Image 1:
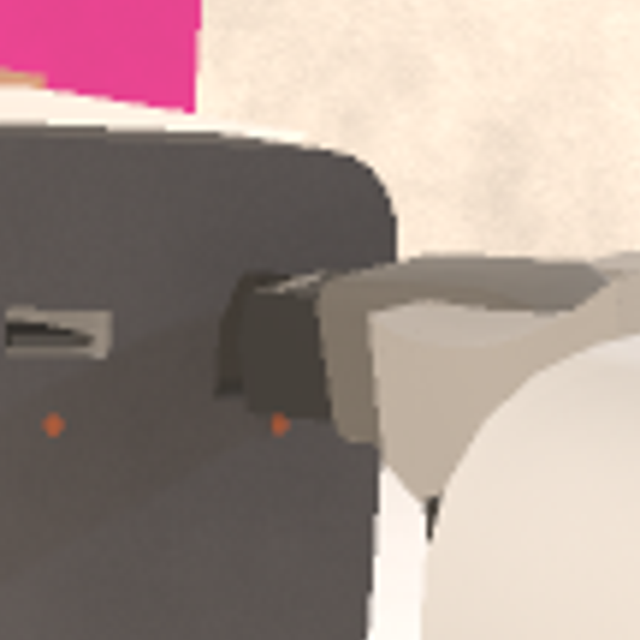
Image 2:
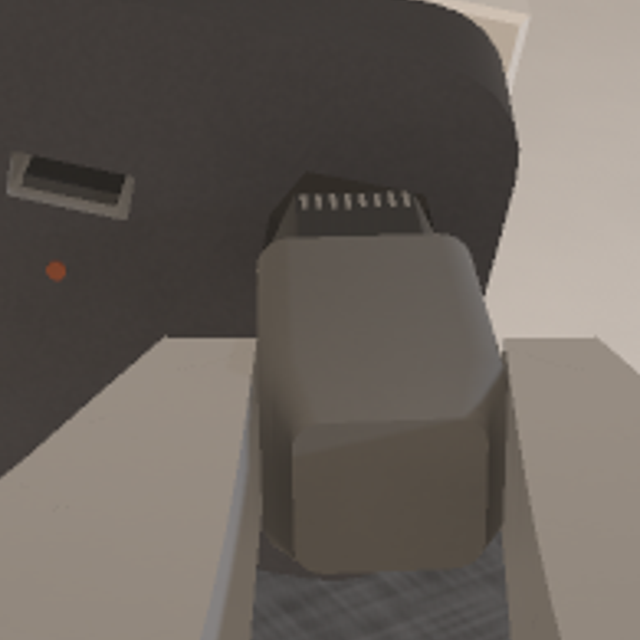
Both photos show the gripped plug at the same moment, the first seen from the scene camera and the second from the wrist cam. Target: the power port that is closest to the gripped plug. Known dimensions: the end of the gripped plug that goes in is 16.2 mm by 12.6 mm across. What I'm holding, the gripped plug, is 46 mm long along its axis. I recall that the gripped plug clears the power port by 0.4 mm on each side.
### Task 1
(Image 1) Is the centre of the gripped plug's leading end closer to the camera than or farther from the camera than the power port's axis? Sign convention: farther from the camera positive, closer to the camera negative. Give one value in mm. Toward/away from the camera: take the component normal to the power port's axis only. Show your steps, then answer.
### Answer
Image 1: tip at [296, 338], power port at [284, 336]
Image 2: tip at [354, 252], power port at [351, 243]
Let g be the gap along the axis, d the offset away from image 1's camera, and s the offset downward in image 1
s ≈ 0.0 mm
In image 1 it looks 1.3 mm out along the axis: 0.58 g + 0.81 d = 1.3
In image 2 it looks 0.3 mm across the axis (right is positive): 0.94 d - 0.34 s = 0.3
Solving: g = 1.8 mm, d = 0.3 mm
Answer: +0.3
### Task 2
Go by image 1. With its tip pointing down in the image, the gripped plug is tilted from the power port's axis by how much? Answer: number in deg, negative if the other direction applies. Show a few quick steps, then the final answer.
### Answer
Tip at [296, 338]
10 mm back along its center line: [355, 343]
If it were straight, that would be at [351, 350]
The difference has a component of 8.2 px up in the image
At about 9.53 px/mm, that's 8.2 / 9.53 = 0.9 mm
Its tail end leans asin(0.9 / 10) = 5° that way, so its tip points down in the image
Answer: +5
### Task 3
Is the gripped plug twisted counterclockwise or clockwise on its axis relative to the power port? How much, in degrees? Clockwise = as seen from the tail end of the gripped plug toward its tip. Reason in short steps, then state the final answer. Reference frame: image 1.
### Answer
Across its tip, its midline runs from [287, 280] to [304, 396]
Matched to the power port, that would run from [297, 279] to [295, 398]
So it's rolled about 12° counterclockwise
Answer: Counterclockwise, 12°
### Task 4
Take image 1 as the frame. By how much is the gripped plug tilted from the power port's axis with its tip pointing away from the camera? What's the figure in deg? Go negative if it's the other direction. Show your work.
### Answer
If it were straight, the gripped plug would be seen about 36° from end-on
It's seen about 39° from end-on
Its tail end leans 39 - 36 = 3° farther from the camera, so its tip points closer to the camera
Answer: -3
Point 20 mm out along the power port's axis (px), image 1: [394, 360]
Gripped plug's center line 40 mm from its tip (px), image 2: [384, 458]
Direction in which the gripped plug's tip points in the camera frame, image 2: [-0.07, -0.25, 0.97]
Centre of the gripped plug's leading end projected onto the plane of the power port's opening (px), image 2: [354, 244]
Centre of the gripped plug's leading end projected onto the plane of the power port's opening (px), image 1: [286, 336]
